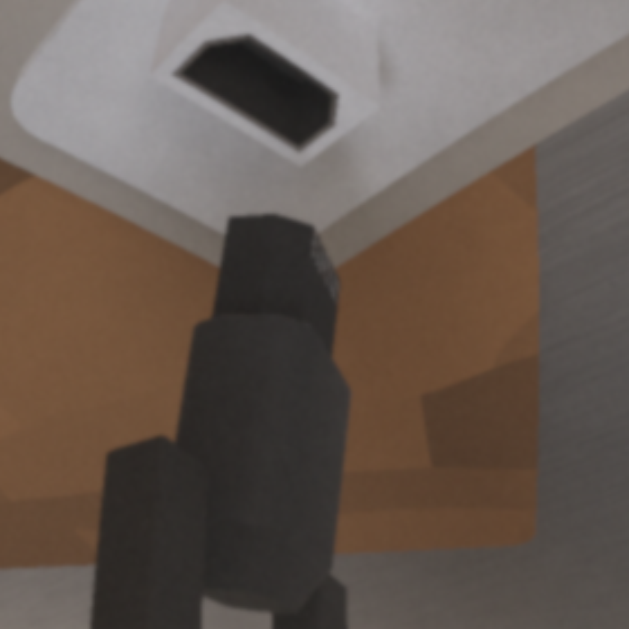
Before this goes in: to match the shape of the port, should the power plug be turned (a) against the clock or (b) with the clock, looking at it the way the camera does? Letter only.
a

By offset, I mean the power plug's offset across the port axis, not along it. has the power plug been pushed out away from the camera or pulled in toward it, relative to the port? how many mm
pushed out away from the camera, 8.5 mm

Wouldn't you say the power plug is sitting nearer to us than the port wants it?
No

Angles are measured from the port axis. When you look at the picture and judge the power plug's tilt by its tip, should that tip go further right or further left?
The tip should go further left.

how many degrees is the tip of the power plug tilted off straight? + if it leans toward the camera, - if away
+11°

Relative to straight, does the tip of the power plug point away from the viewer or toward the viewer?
toward

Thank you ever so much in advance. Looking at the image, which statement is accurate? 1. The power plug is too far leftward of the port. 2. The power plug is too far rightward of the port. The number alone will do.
2

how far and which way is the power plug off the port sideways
4.6 mm right

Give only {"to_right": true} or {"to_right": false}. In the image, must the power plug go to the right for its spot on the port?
{"to_right": false}
